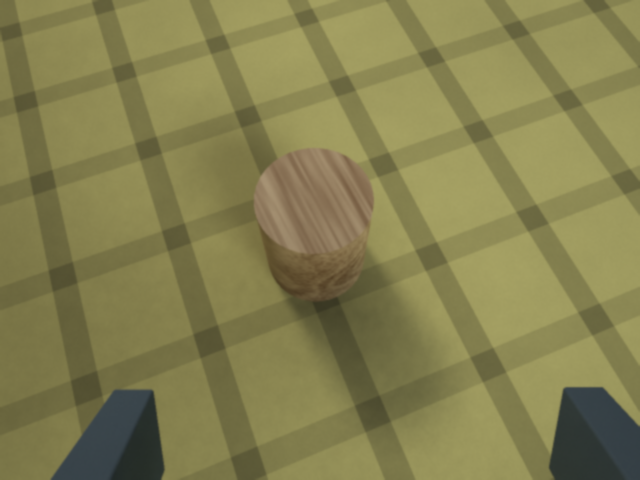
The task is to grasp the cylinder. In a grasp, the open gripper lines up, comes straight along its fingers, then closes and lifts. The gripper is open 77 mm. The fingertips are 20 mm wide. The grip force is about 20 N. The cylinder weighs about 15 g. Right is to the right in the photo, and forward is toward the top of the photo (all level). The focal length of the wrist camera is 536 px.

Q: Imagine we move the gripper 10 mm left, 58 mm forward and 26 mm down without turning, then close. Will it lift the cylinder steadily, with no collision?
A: Yes
